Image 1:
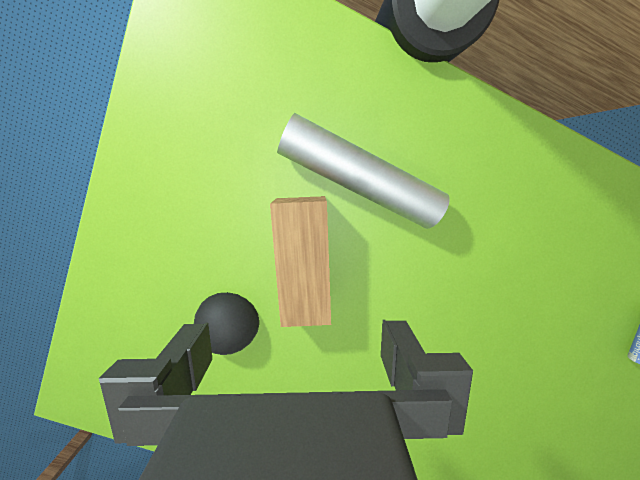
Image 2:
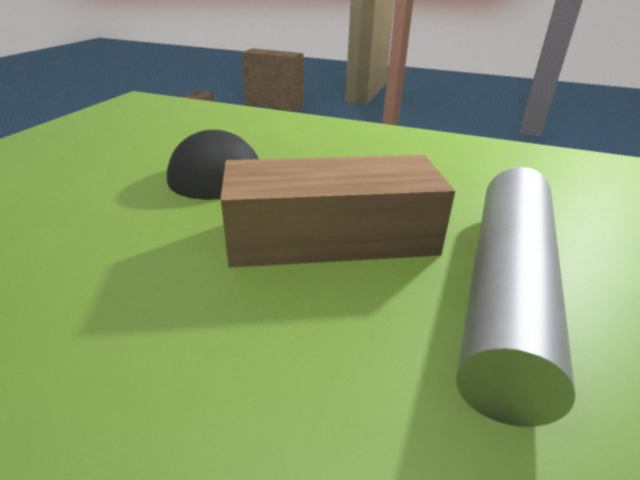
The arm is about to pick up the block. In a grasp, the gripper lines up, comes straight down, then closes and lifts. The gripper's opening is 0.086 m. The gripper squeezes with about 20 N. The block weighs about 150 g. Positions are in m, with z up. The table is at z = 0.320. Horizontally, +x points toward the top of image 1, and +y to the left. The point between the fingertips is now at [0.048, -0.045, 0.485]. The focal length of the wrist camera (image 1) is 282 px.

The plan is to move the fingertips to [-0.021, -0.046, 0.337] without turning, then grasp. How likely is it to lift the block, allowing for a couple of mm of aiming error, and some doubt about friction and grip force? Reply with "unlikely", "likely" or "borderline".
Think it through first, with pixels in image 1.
Open fingertips: [266, 314] and [346, 312]
Their height above the table: 0.017 m
Way in: clear.
The fingers overlap it by 0.025 m from their tips.
Width at the pads: 0.050 m
Once gripped, the pads press on it head-on.
Weight: about 150 g
Center of mass: [303, 260], 0.059 m horizontally from the middle of where it's gripped
The pads can hold that.
Answer: likely
